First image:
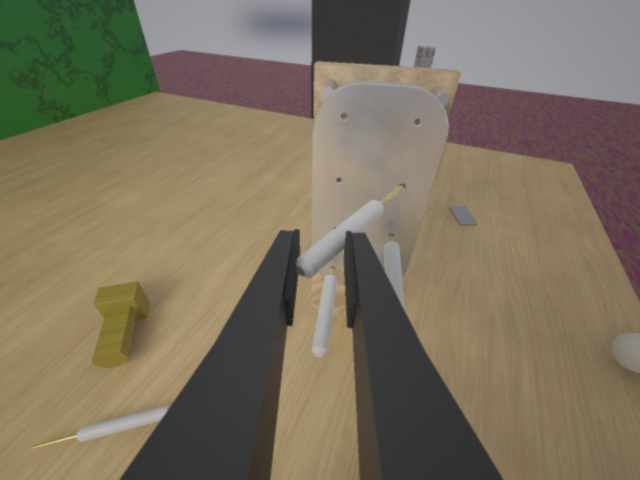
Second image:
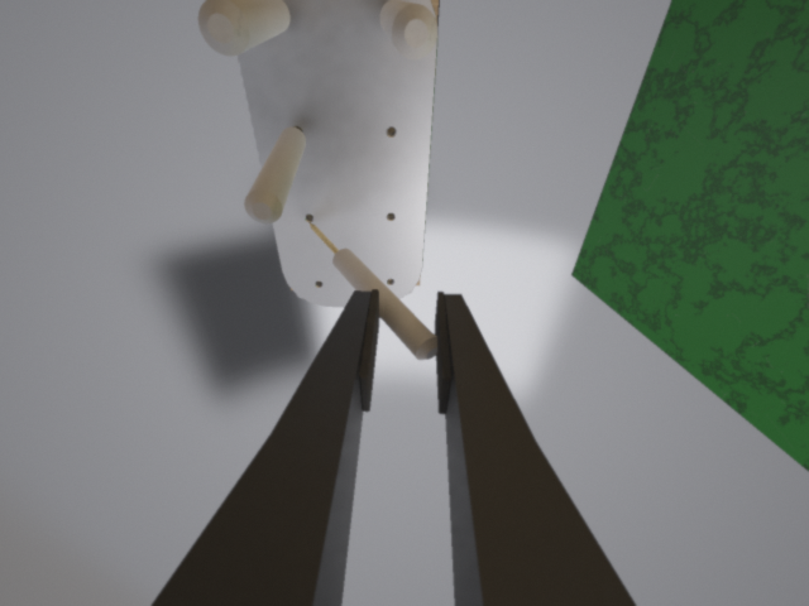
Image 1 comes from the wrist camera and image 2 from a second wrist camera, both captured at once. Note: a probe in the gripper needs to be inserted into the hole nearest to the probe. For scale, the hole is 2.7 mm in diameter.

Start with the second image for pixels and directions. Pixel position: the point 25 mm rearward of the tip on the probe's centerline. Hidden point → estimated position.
[341, 257]
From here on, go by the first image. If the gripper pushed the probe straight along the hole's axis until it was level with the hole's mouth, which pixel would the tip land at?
[402, 184]
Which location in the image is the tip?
[403, 185]
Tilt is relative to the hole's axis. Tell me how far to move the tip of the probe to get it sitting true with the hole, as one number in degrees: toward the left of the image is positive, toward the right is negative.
27°
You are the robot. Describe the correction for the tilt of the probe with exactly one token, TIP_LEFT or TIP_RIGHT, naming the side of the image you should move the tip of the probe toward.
TIP_LEFT
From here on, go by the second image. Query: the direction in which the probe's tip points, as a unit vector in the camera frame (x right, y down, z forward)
[-0.56, -0.57, 0.60]
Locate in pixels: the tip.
[309, 223]
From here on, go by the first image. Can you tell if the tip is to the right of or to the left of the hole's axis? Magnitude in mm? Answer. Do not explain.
0 mm
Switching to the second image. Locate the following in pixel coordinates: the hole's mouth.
[309, 218]
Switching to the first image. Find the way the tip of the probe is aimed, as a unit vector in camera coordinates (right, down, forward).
[0.60, -0.47, 0.64]
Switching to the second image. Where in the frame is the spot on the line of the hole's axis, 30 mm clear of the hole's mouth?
[299, 263]
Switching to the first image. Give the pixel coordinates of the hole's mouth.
[402, 186]
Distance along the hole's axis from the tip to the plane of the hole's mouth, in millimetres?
1 mm
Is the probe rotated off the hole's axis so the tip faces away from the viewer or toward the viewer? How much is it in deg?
away, 12°
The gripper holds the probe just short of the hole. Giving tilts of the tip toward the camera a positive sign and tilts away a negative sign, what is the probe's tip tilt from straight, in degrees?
-12°
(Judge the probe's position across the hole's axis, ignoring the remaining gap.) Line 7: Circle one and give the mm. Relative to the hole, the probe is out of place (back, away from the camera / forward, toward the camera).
Forward, toward the camera, 1 mm
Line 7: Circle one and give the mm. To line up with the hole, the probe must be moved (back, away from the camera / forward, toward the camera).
Back, away from the camera, 1 mm
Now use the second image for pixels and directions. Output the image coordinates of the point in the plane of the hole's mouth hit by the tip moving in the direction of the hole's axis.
[310, 221]
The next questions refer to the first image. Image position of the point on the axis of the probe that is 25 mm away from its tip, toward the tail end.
[376, 207]
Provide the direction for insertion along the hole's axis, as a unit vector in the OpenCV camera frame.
[0.14, -0.64, 0.76]
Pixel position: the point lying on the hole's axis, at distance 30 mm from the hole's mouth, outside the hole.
[407, 225]
